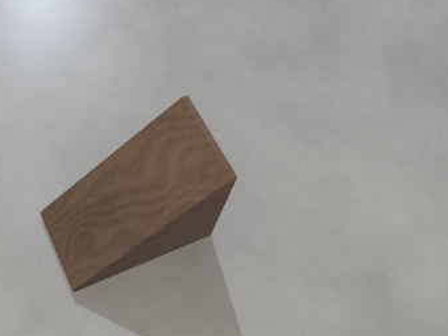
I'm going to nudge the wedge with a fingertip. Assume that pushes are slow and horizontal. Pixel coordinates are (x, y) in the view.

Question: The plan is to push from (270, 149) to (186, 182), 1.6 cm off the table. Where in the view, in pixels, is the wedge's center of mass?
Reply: (147, 199)

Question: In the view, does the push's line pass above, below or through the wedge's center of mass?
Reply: Through it

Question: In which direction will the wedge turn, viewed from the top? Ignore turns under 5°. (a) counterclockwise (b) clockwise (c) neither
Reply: c
